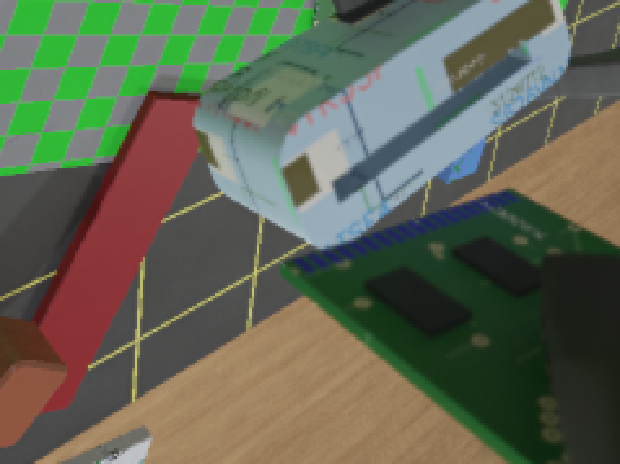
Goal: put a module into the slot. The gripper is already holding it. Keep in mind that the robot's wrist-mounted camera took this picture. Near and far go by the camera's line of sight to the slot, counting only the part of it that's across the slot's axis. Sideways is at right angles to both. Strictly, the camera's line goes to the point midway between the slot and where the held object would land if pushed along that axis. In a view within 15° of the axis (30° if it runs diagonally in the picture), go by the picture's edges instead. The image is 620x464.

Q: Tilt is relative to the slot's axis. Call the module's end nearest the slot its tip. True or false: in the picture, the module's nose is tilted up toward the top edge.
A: True
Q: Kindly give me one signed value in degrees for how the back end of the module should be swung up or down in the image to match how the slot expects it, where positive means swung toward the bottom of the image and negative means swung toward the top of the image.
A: -6°
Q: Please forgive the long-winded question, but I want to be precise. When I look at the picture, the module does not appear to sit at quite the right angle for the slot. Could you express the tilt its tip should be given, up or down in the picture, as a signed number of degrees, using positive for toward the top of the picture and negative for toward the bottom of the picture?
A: -6°
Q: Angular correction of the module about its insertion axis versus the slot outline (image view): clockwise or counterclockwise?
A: counterclockwise
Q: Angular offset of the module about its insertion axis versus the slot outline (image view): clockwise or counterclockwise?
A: clockwise
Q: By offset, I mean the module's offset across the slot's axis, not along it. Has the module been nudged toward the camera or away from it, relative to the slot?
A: Toward it
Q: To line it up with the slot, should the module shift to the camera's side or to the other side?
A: the other side
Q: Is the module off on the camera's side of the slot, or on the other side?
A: the camera's side
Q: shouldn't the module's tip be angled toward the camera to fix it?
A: no
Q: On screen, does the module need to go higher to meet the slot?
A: Yes
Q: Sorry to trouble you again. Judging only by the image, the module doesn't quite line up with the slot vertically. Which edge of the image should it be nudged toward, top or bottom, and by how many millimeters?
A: Top, 16 mm
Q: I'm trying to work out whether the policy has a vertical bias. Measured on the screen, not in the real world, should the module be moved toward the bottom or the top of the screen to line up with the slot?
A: Top
